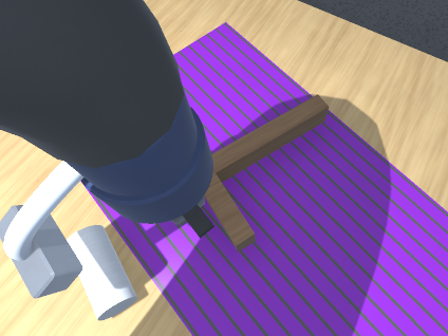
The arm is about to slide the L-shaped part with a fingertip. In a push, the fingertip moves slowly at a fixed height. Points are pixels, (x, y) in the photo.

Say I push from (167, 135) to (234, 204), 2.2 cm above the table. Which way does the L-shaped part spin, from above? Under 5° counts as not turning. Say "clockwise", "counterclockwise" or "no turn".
counterclockwise
